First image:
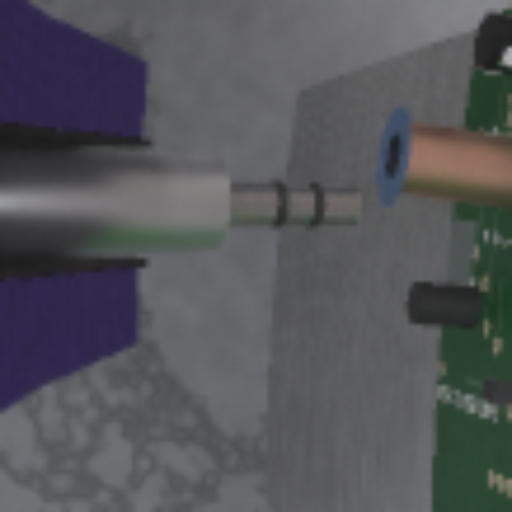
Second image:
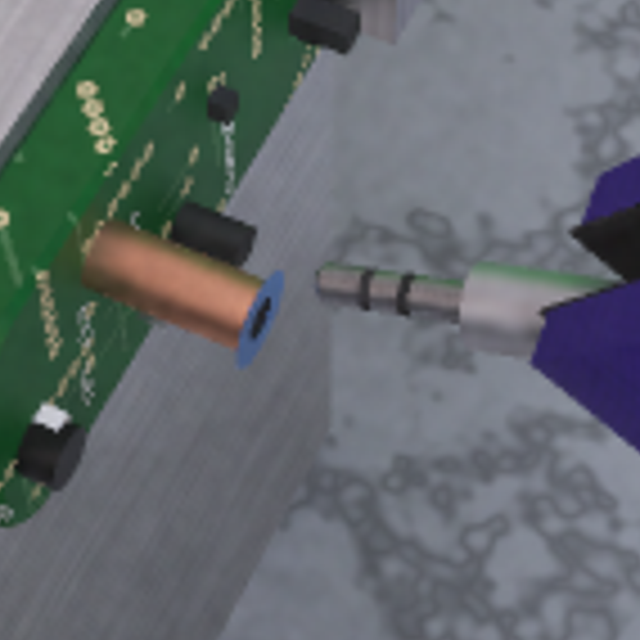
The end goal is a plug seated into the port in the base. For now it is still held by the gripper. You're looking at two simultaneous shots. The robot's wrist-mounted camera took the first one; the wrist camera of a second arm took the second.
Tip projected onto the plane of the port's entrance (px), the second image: [284, 266]

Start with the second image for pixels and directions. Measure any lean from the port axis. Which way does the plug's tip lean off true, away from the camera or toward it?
Away

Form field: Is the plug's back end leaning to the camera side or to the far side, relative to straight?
The back end leans 12° to the camera side.
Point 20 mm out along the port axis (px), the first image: [172, 124]
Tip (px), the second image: [320, 281]
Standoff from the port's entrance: 3.3 mm
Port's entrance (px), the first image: [393, 155]
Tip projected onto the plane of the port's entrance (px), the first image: [392, 210]

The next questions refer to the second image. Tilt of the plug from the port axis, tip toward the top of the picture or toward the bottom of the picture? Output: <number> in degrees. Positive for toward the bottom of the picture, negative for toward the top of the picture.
12

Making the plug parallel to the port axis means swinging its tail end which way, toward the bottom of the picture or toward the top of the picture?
Down
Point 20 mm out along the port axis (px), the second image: [482, 410]
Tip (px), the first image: [356, 206]
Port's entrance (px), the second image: [260, 319]
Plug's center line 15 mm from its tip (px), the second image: [488, 307]
